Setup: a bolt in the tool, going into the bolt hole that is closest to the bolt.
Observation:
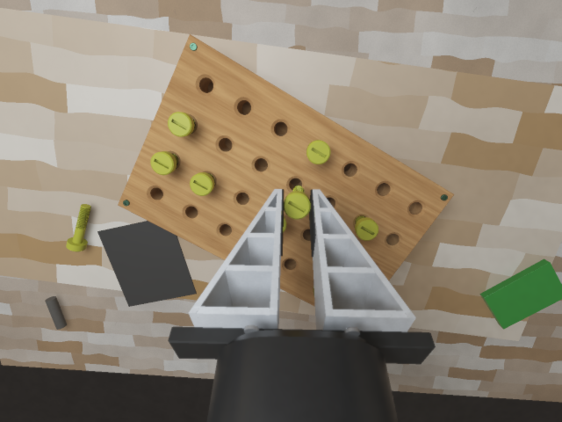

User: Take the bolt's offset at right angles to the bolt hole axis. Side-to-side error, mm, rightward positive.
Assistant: 1.8 mm
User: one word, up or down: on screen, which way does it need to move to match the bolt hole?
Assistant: up
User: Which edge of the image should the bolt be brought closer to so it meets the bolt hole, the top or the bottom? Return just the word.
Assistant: top
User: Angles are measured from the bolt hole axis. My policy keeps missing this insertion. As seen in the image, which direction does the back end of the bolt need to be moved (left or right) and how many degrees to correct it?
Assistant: Right, 3 degrees
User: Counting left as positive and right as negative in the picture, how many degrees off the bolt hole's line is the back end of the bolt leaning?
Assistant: 3°
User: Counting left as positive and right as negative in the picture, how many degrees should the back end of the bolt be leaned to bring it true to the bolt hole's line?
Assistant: -3°
